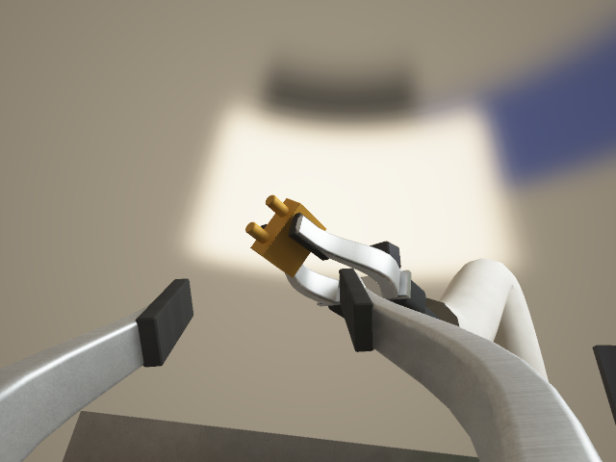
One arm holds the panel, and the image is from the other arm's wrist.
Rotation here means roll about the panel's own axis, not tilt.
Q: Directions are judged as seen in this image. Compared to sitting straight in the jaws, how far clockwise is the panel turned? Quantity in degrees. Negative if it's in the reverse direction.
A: 30
